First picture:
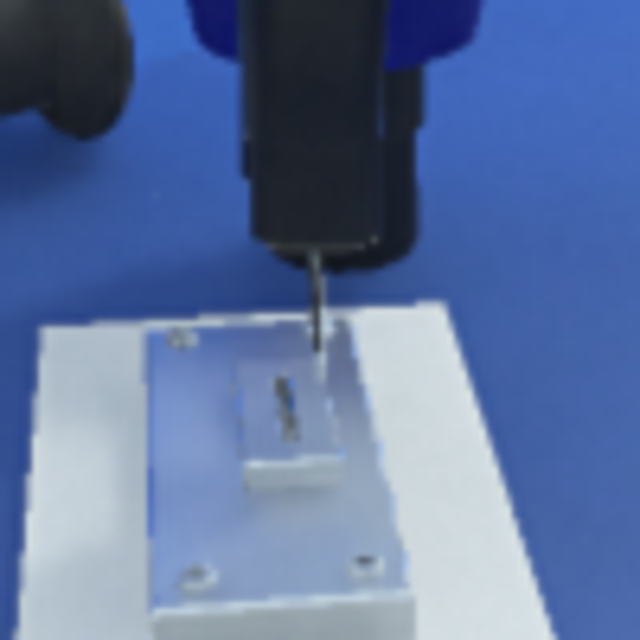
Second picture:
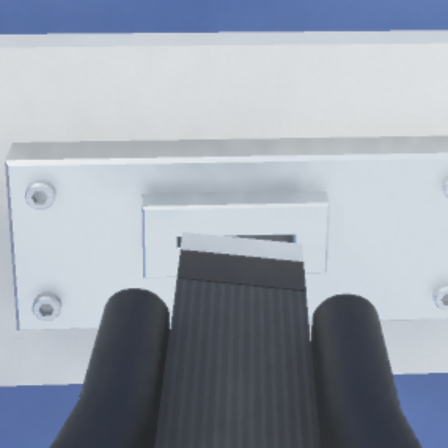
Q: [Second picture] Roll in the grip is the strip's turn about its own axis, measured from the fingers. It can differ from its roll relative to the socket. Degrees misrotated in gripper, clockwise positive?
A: +5°

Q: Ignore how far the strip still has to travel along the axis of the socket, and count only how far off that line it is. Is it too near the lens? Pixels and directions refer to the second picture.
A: Yes

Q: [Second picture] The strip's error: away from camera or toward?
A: Toward the camera.

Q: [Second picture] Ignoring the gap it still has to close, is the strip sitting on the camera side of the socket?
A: Yes

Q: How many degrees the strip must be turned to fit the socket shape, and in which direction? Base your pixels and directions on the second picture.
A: 5° counterclockwise

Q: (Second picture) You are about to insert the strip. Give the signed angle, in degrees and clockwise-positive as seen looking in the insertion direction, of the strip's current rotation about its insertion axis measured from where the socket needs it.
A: +5°

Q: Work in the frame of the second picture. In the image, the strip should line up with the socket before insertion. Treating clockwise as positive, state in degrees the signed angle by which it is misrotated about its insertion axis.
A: +5°

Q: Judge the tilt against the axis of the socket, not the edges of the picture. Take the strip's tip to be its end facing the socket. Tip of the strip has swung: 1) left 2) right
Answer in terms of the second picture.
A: 2

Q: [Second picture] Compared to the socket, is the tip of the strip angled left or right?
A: Right.

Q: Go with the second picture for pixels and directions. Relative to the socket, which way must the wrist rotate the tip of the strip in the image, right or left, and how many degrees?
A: Left, 5 degrees

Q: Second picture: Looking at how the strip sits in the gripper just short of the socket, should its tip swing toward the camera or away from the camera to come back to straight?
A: Its tip should swing 3° away from the camera.

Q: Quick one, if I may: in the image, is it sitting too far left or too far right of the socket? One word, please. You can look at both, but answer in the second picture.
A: right

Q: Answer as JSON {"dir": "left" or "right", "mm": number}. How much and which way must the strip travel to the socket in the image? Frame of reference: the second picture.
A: {"dir": "left", "mm": 0.9}
